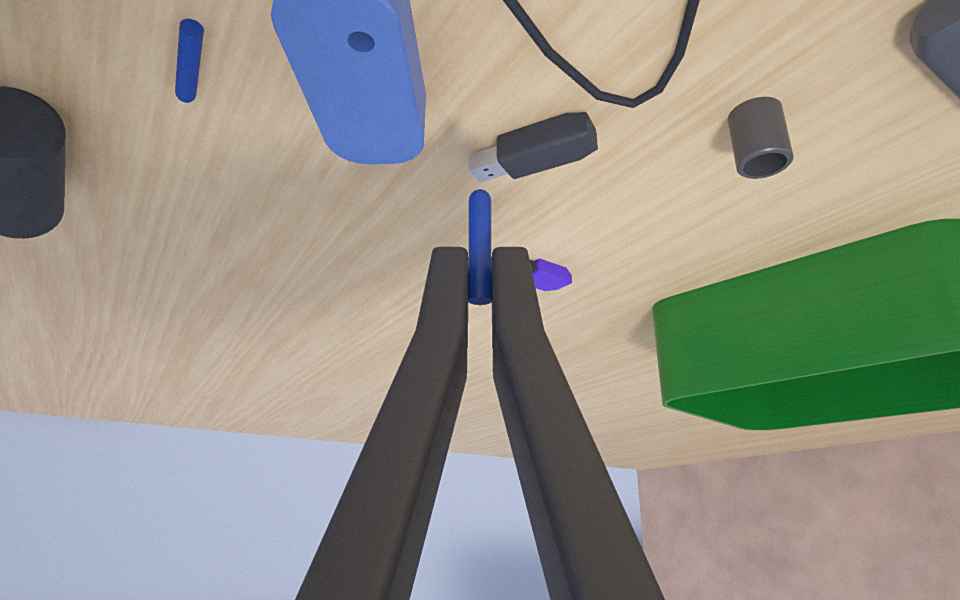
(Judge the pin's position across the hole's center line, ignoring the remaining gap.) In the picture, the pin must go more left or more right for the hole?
More left
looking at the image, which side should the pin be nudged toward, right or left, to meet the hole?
left
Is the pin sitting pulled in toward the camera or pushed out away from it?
Pushed out away from the camera, 19.8 mm.
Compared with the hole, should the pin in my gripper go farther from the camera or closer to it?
It should go closer to the camera.
